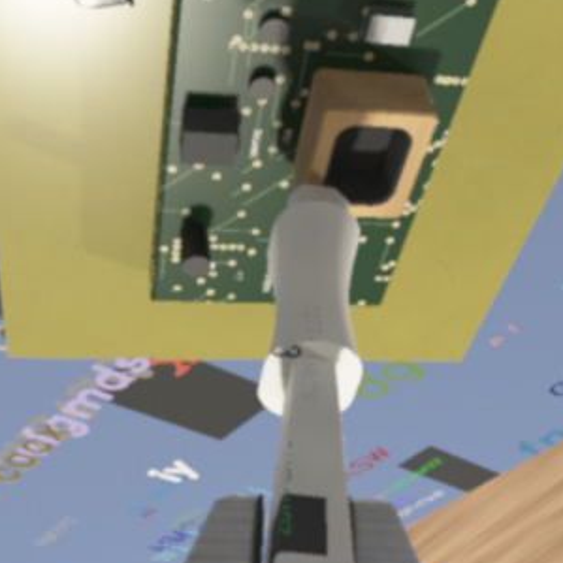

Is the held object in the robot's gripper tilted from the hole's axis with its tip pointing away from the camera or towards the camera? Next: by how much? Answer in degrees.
3 degrees away
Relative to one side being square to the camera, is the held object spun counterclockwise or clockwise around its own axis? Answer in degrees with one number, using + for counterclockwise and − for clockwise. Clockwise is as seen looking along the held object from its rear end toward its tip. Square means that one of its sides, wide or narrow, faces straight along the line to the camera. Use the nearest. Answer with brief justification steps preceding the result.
Across its tip, its midline runs from (292, 205) to (334, 211)
Square to the camera, that would run from (292, 208) to (335, 209)
So it's rolled about 9° clockwise
Answer: -9
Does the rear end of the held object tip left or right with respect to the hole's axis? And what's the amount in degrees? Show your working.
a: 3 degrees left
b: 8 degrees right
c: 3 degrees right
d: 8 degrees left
Tip at (313, 208)
50 mm back along its center line: (307, 465)
If it were straight, that would be at (361, 468)
The difference has a component of 51.4 px left
At about 7.3 px/mm, that's 51.4 / 7.3 = 7.0 mm
Its rear end leans asin(7.0 / 50) = 8° that way, so its tip points right
Answer: d
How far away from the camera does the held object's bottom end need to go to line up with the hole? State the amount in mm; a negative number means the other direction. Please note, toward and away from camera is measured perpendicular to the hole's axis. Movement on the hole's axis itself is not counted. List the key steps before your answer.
Tip at (313, 208), hole at (365, 167)
Gap along the axis ≈ 0.9 mm
Pushed straight in, it lands at (313, 204)
Its miss has a component of 24.6 px away from the camera
Scale that way ≈ 4.37 px/mm
Offset = 24.6 / 4.37 = 5.6 mm
Answer: -5.6
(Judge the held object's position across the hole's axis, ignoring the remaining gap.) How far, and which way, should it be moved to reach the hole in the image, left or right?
9.7 mm right
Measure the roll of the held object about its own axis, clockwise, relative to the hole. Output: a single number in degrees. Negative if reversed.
-1
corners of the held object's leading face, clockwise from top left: (297, 182), (341, 189), (328, 233), (287, 227)
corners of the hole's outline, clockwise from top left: (340, 126), (414, 131), (387, 205), (320, 202)
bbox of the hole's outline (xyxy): [320, 126, 414, 205]
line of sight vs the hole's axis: 44 degrees
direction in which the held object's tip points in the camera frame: [0.03, -0.80, 0.60]
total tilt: 9 degrees
